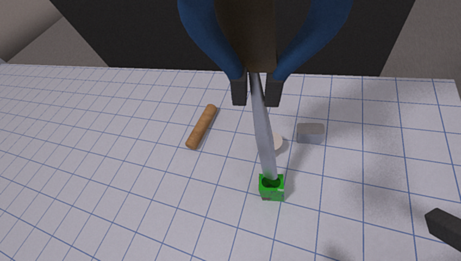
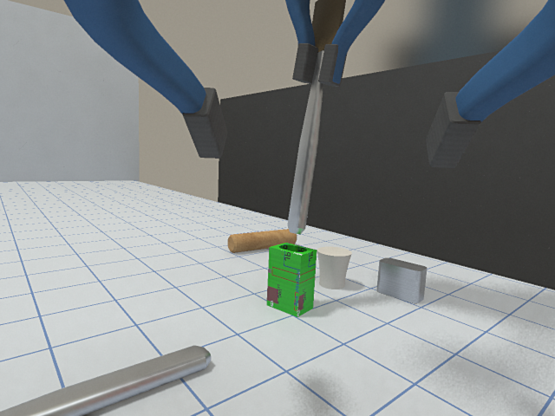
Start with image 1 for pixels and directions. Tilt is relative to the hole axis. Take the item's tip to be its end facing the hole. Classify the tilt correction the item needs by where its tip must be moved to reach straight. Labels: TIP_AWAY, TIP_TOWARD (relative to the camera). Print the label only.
TIP_AWAY
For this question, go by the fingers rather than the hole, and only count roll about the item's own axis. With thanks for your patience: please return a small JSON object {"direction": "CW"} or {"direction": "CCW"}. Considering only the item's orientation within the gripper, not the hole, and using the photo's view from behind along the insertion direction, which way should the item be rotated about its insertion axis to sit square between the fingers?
{"direction": "CCW"}
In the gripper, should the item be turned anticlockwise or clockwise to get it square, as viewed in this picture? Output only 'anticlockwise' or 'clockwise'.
anticlockwise
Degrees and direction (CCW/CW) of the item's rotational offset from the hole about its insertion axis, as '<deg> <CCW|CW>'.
19 CW
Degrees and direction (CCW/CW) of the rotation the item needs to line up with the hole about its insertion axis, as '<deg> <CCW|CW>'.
19 CCW
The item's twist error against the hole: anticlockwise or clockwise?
The twist error is clockwise.
